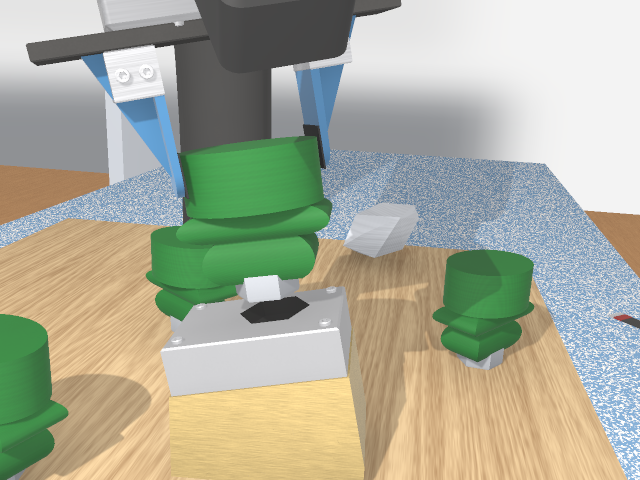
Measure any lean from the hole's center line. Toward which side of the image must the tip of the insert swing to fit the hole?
Right
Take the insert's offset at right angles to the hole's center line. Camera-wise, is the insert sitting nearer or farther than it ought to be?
nearer
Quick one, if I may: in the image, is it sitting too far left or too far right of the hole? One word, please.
left
